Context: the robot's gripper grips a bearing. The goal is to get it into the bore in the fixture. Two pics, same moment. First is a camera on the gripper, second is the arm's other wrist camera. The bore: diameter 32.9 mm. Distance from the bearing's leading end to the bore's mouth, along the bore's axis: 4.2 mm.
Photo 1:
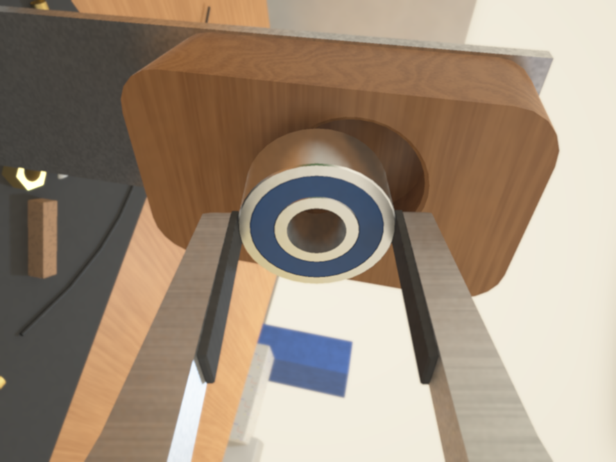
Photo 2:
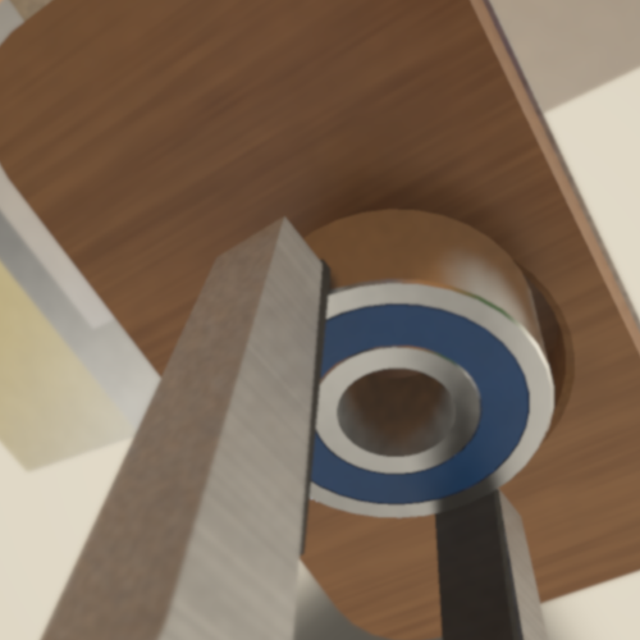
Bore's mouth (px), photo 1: (352, 186)
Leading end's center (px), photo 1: (316, 192)
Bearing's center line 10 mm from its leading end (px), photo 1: (316, 220)
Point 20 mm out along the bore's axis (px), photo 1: (338, 241)
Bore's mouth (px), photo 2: (431, 371)
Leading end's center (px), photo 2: (395, 336)
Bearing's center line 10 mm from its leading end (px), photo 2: (395, 391)
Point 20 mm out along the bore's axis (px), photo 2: (421, 461)
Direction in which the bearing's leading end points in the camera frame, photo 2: [0.01, -0.66, 0.76]
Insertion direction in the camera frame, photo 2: [0.12, -0.50, 0.86]
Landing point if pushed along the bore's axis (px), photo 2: (398, 321)
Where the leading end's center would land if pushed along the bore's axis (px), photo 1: (320, 182)
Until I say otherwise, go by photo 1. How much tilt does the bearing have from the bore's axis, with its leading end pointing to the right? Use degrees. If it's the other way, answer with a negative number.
-12
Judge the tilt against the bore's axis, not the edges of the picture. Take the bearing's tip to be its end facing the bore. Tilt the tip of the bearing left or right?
Right
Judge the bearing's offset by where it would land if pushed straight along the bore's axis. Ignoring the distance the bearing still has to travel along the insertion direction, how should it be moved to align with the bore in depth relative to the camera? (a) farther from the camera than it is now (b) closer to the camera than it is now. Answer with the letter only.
b
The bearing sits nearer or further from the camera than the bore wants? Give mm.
Further, 1.8 mm.
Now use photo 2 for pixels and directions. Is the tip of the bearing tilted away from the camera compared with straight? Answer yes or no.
no
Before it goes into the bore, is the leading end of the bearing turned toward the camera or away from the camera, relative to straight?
toward
